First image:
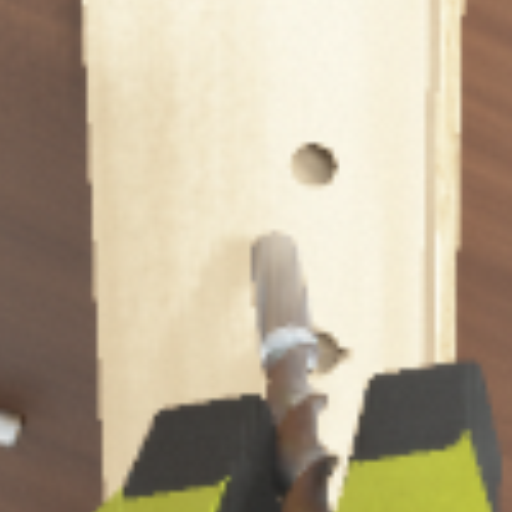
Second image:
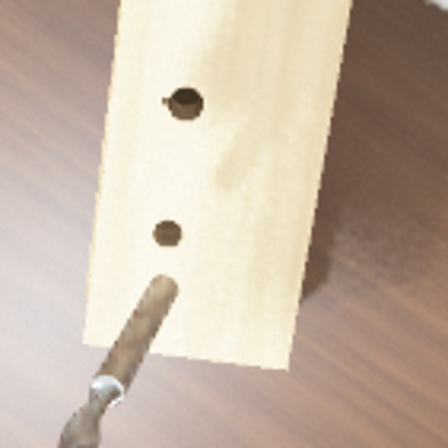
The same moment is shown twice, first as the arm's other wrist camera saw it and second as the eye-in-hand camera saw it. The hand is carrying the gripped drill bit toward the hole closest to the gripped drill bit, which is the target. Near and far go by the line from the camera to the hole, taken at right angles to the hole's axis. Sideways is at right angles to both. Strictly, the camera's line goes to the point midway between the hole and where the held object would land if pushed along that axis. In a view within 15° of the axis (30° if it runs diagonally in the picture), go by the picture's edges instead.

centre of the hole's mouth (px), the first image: (313, 165)
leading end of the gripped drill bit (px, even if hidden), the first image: (274, 253)
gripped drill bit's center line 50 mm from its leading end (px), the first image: (300, 424)
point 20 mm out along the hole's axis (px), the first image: (287, 235)
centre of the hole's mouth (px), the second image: (167, 234)
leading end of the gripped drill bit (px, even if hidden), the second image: (164, 287)
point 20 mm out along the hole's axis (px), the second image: (165, 266)
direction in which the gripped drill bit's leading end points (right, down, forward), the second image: [0.22, -0.39, 0.89]
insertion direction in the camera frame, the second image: [-0.01, -0.27, 0.96]
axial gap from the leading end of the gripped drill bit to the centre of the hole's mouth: 27 mm
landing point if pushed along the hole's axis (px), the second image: (168, 240)
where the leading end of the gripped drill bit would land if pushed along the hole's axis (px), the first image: (311, 155)
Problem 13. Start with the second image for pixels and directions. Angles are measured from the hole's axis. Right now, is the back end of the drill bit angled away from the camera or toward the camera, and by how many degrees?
Away from the camera, 9 degrees
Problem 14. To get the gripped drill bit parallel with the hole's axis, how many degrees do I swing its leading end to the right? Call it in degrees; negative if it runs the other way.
-12
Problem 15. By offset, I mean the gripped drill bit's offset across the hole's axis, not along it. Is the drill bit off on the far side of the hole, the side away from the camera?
Yes
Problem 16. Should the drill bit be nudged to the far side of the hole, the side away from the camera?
No
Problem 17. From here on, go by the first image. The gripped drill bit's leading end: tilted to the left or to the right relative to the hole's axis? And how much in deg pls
left, 8°
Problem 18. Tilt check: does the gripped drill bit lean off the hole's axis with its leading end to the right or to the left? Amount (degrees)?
left, 8°
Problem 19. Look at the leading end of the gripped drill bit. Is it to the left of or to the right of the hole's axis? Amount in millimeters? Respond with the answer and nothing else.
left, 1 mm
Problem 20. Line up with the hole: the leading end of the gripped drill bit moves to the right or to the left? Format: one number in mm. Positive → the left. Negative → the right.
-1
